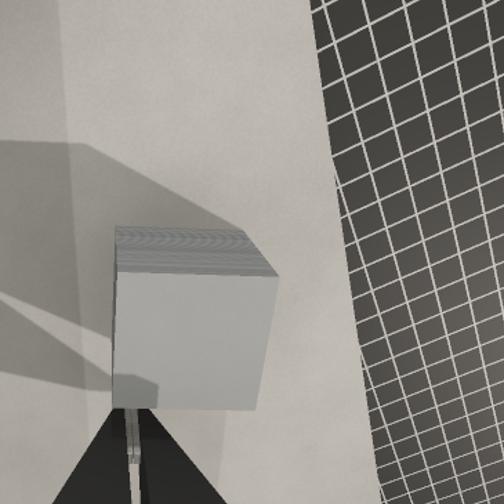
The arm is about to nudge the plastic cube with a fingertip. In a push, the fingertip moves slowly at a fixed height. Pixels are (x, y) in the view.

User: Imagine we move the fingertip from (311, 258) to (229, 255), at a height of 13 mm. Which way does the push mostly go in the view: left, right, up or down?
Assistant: left

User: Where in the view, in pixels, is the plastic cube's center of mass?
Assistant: (181, 313)

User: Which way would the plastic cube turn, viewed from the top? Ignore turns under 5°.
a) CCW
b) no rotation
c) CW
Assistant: a
